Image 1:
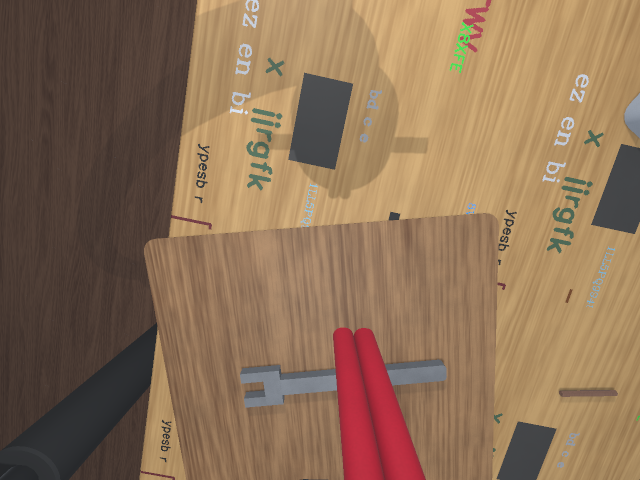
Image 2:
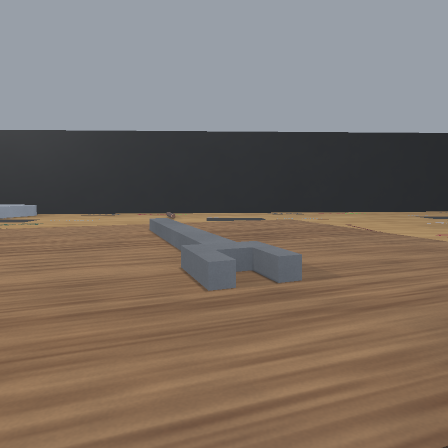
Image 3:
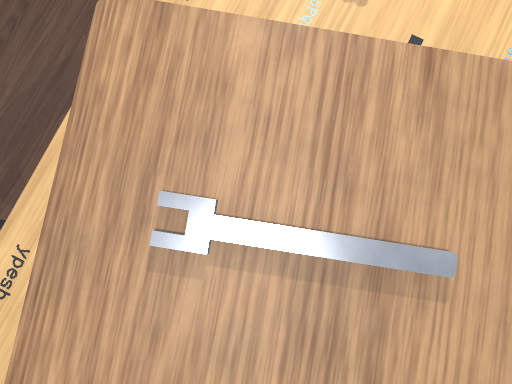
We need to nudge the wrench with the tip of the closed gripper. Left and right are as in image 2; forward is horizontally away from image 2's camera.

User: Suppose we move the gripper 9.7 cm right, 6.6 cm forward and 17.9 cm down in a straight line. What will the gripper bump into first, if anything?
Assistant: Nothing
